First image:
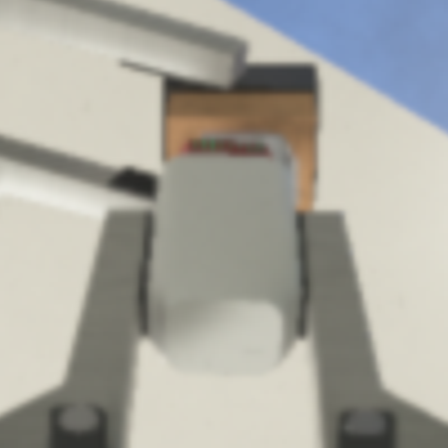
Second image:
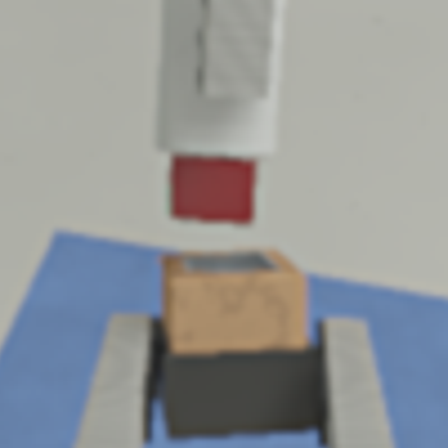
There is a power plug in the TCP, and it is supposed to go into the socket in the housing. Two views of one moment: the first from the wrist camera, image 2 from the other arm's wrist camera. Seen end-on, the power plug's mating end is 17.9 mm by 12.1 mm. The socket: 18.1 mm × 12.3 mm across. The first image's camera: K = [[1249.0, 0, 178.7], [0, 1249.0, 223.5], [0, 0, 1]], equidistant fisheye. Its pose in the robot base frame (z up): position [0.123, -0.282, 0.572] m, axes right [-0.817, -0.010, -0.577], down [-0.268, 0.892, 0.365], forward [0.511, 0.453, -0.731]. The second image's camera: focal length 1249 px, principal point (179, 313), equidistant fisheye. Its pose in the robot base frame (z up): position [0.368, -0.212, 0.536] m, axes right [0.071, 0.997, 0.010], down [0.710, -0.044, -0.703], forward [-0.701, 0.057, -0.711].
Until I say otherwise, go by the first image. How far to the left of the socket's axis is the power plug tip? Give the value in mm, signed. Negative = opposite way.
2.8
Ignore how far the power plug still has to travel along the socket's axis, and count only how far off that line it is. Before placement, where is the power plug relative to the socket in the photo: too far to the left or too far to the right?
It's too far to the left.
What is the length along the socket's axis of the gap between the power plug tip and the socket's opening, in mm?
7.7 mm
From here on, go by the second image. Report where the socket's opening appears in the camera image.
(228, 262)
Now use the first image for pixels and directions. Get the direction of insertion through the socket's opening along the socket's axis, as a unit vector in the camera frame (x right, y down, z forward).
[0.03, -0.45, 0.89]
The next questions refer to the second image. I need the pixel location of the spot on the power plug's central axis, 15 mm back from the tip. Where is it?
(214, 117)
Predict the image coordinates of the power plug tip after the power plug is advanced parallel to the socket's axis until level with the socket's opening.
(209, 266)
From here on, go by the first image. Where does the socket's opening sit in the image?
(241, 169)
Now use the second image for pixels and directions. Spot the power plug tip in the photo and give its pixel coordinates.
(208, 216)
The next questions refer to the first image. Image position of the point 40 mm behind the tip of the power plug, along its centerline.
(223, 311)
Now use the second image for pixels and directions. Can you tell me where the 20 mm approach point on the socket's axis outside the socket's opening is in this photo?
(225, 133)
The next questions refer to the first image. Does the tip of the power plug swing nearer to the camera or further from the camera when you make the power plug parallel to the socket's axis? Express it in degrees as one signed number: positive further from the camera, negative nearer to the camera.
5
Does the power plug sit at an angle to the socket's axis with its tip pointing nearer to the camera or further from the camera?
Nearer
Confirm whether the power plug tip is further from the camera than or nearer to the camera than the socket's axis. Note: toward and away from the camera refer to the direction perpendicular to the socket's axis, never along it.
Nearer
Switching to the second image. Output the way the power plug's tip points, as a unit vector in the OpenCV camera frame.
[-0.06, 0.98, 0.20]
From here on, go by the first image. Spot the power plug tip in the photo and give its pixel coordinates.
(225, 170)
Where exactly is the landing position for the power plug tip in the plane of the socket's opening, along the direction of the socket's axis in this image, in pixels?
(224, 152)
